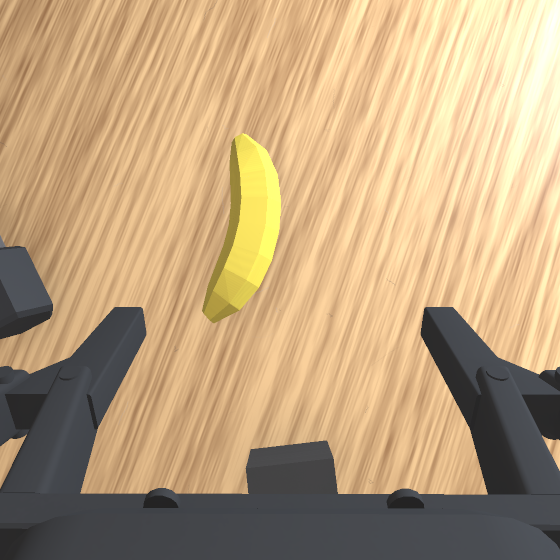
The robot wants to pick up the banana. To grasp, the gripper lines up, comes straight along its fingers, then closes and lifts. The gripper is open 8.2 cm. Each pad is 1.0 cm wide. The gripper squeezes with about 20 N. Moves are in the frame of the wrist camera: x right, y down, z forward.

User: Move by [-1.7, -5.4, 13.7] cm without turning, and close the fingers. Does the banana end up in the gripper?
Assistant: No

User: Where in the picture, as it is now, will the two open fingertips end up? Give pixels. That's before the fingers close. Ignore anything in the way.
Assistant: [184, 209] and [321, 209]

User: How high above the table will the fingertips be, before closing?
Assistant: 3.9 cm
